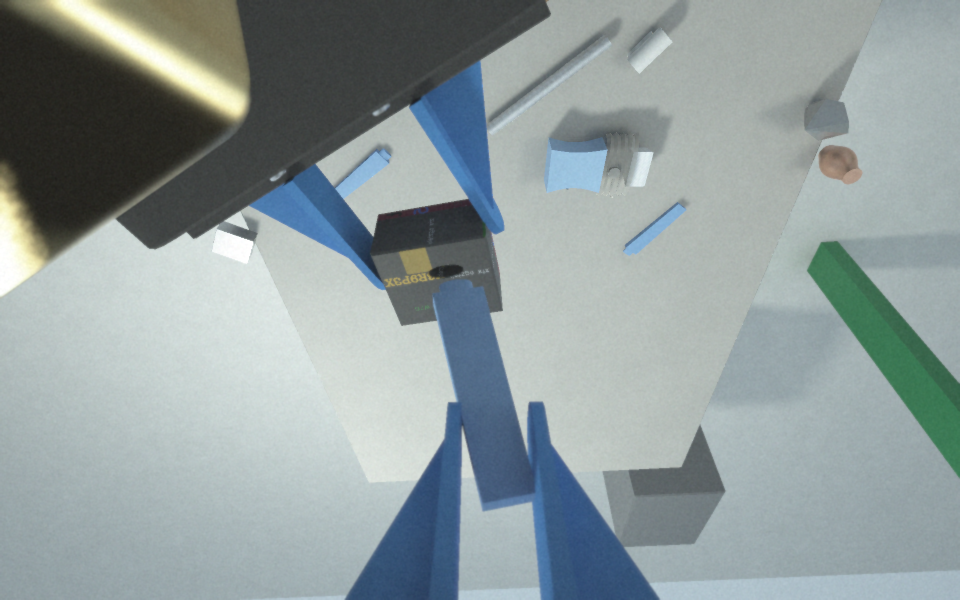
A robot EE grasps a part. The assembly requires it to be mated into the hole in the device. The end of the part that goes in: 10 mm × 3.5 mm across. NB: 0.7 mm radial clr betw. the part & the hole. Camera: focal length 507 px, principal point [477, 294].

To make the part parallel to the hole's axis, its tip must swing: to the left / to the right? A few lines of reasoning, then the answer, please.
Tip at [455, 283]
50 mm back along its center line: [490, 424]
If it were straight, that would be at [453, 431]
The difference has a component of 36.9 px to the right
At about 4.36 px/mm, that's 36.9 / 4.36 = 8.5 mm
Its back end leans asin(8.5 / 50) = 10° that way, so its tip points to the left
So: right

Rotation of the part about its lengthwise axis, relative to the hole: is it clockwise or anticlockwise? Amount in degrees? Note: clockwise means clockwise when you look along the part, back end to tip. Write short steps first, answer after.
Across its tip, its midline runs from [440, 286] to [470, 281]
Matched to the hole, that would run from [440, 288] to [469, 279]
So it's rolled about 10° clockwise
So: 10° clockwise

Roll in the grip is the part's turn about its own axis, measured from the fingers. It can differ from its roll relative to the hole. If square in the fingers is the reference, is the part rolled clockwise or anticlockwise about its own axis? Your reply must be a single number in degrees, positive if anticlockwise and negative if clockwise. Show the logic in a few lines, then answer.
Across its tip, its midline runs from [440, 286] to [470, 281]
Square in the fingers, that would run from [440, 285] to [470, 281]
So it's rolled about 0°
So: 0

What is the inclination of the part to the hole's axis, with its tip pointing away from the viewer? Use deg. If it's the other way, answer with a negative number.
2

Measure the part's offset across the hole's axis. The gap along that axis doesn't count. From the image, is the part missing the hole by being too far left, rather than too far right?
No

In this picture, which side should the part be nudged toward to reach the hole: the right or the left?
It should be nudged toward the left.

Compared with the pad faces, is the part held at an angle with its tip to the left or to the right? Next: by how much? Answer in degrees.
11° left

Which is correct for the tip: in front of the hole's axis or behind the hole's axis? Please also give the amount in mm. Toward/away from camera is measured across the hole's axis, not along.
2.6 mm in front

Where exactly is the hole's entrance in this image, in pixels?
[445, 271]

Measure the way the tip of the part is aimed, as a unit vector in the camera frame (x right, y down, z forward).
[-0.19, -0.66, 0.73]

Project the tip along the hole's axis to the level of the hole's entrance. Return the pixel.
[455, 265]
